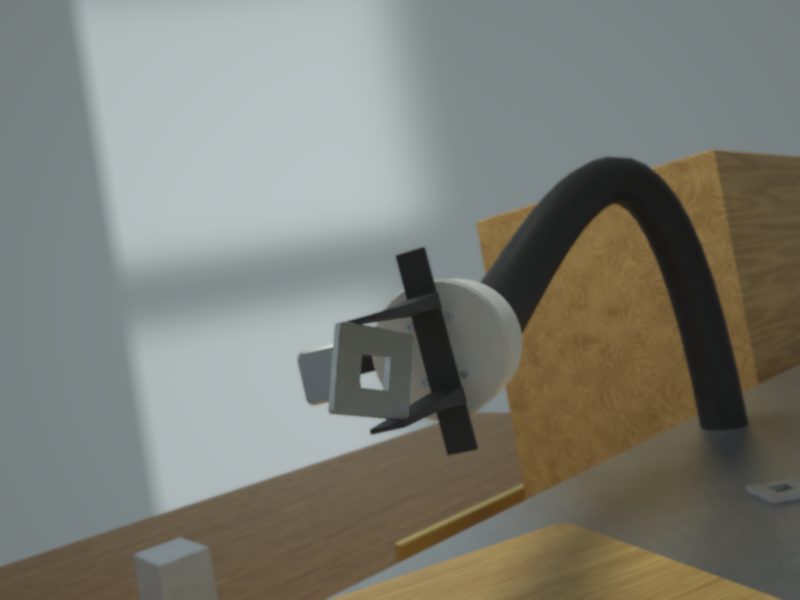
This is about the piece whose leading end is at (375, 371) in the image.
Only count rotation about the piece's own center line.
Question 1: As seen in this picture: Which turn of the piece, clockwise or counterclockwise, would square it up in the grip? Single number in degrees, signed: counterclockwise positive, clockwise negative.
19

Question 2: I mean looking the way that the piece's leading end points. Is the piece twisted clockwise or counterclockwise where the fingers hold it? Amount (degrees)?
Counterclockwise, 19°

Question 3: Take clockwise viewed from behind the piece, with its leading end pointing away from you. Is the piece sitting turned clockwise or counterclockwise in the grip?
Counterclockwise
